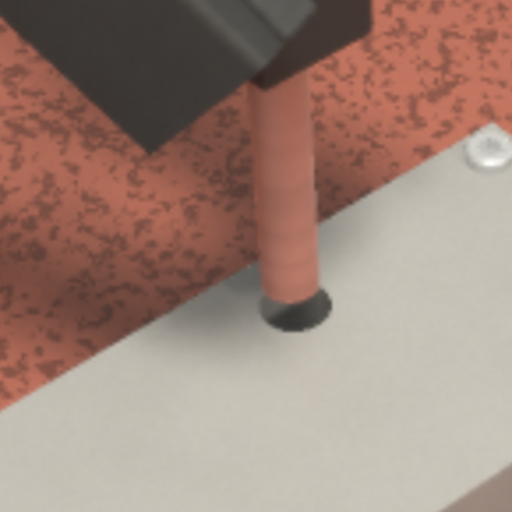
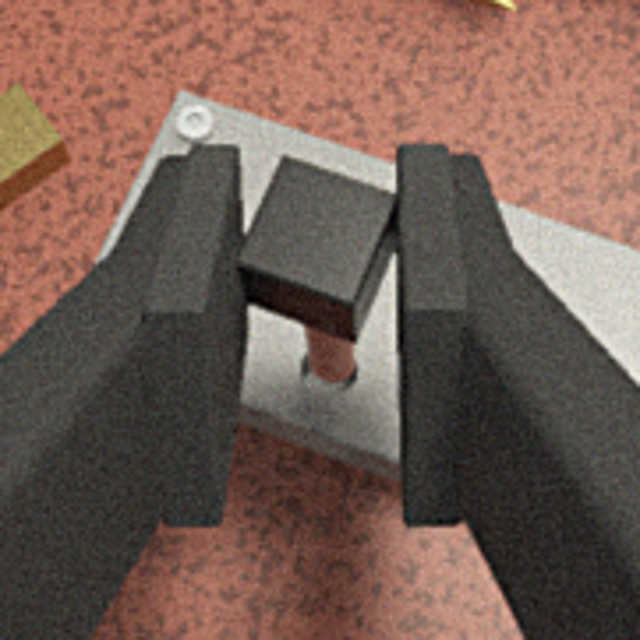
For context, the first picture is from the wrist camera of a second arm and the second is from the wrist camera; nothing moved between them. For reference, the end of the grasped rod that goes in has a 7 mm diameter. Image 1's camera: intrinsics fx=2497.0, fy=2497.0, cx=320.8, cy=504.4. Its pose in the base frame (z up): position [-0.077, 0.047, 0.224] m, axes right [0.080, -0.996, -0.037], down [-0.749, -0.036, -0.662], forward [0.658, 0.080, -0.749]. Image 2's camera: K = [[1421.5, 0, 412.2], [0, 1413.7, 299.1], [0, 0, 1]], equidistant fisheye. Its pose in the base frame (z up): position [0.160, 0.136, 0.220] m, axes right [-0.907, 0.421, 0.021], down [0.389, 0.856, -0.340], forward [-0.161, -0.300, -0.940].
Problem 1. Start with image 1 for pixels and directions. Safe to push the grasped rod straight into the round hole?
Yes. It's lined up and straight, so guide it straight in.
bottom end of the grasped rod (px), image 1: (290, 282)
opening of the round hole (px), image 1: (295, 306)
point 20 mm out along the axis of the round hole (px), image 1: (287, 181)
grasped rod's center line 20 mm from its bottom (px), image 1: (282, 154)
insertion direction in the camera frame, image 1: [0.04, 0.66, 0.75]
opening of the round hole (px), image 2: (328, 369)
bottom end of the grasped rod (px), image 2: (332, 360)
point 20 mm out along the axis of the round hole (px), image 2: (323, 326)
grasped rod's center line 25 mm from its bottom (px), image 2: (326, 304)
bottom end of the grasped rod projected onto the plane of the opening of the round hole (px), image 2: (333, 369)
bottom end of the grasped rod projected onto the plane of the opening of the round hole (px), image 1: (292, 310)
